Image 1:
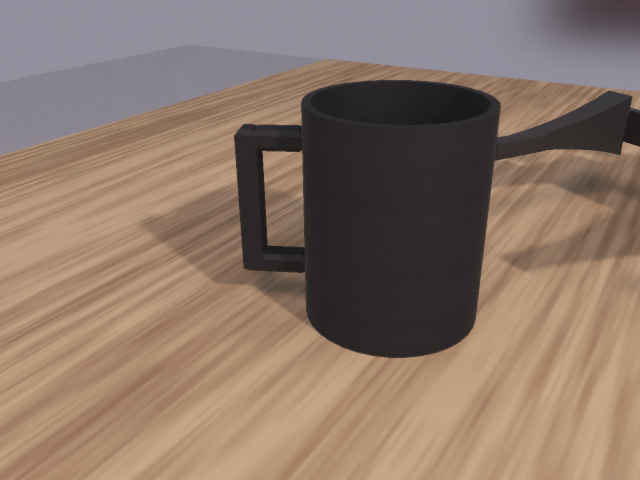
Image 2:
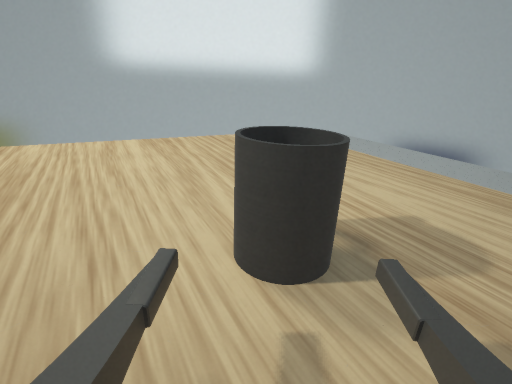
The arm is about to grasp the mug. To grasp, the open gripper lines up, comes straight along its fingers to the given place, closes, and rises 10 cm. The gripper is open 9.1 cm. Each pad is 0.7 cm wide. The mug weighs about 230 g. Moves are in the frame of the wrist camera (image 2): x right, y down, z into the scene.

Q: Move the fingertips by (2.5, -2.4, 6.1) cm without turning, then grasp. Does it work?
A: No.

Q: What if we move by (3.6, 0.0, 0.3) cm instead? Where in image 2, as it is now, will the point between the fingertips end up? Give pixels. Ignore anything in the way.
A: (352, 261)

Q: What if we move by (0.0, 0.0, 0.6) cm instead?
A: (276, 259)

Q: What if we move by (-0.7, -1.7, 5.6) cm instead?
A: (259, 215)

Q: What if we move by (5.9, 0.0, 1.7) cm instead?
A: (387, 254)
